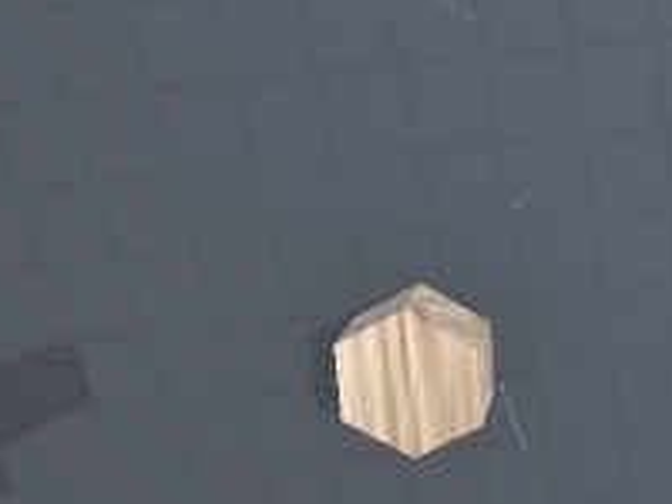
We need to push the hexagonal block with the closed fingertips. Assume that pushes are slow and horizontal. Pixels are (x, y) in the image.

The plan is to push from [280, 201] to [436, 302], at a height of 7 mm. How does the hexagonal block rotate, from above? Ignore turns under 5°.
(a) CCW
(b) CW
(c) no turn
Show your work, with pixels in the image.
In the image, it goes mostly right.
The center of mass is at [417, 370]. Projected to the push's height, it's at [419, 366].
The push's line passes above the center of mass.
Pushing right, above the center of mass, turns it clockwise.
Answer: b
